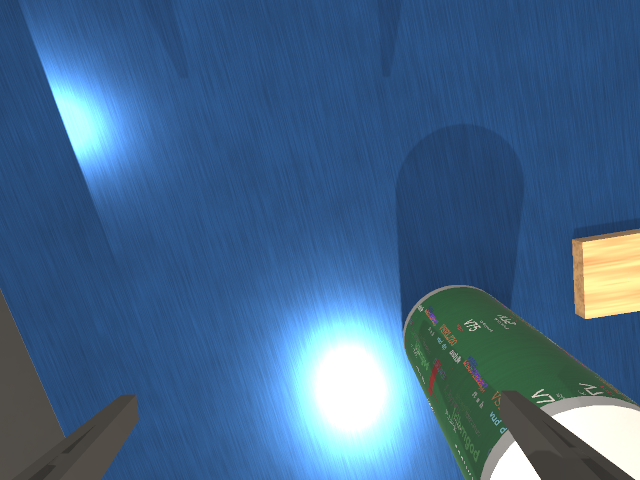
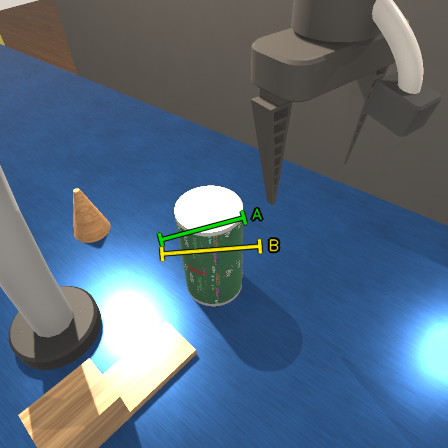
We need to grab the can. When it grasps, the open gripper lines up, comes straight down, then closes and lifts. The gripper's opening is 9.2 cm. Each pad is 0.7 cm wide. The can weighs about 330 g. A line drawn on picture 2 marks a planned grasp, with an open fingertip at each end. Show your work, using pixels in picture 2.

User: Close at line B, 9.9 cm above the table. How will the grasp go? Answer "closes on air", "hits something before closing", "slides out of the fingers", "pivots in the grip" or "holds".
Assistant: Open fingertips: (162, 253) and (259, 246)
Way in: clear.
The fingers overlap it by 2.3 cm from their tips.
They meet a corner or a slope.
That's too steep for friction to hold.
Answer: slides out of the fingers
